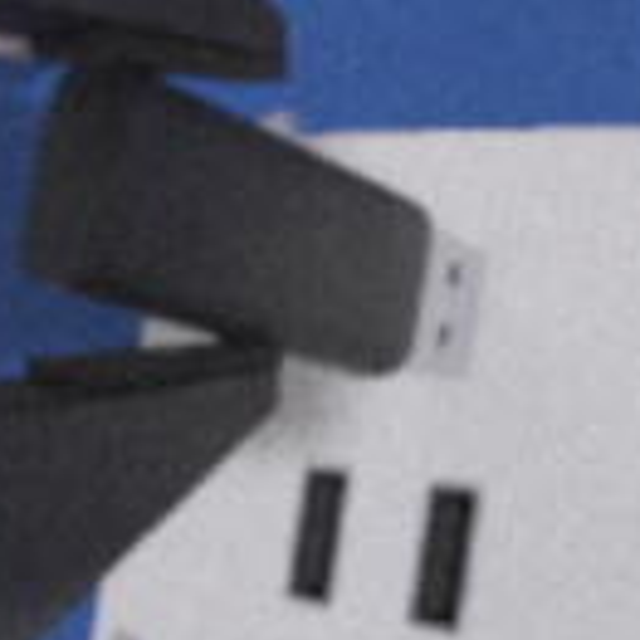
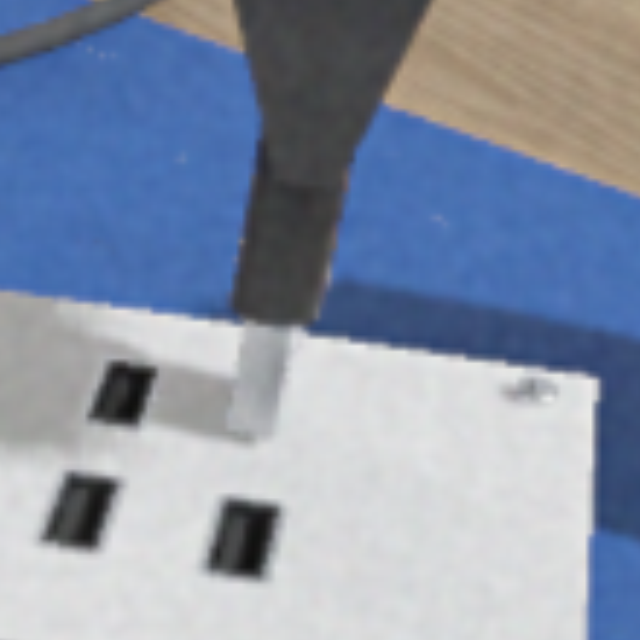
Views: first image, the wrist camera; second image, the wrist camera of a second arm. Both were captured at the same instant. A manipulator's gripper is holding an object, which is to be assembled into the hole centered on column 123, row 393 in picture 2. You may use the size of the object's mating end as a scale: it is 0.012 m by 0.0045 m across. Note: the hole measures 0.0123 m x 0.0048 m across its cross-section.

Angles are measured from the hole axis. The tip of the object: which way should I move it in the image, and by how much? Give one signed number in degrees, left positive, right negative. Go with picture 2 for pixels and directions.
-2°

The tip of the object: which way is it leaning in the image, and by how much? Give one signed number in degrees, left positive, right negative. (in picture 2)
2°

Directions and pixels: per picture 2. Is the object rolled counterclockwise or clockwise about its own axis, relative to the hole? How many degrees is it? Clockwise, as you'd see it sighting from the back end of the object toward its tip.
1° clockwise

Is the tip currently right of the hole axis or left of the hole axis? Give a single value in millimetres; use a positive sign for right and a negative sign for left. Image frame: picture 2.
13

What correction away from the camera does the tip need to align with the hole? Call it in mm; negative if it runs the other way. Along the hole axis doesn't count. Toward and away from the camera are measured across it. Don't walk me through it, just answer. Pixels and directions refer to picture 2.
1

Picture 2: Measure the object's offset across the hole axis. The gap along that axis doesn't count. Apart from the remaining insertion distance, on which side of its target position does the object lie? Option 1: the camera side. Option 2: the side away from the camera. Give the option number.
1

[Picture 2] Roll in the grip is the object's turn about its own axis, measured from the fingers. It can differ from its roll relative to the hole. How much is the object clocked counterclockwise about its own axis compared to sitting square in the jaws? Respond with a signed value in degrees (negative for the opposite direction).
-2
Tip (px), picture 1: [458, 315]
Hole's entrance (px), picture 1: [353, 308]
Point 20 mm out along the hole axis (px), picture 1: [214, 264]
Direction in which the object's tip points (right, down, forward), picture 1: [0.57, 0.23, 0.79]
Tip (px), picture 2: [258, 405]
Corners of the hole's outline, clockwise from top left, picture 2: [109, 359], [159, 367], [137, 429], [86, 421]
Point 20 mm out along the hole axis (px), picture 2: [143, 202]
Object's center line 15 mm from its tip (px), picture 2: [285, 262]
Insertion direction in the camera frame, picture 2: [0.00, 0.85, 0.53]
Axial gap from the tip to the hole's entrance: 1 mm
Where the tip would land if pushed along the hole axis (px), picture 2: [257, 416]
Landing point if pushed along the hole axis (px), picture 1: [465, 317]
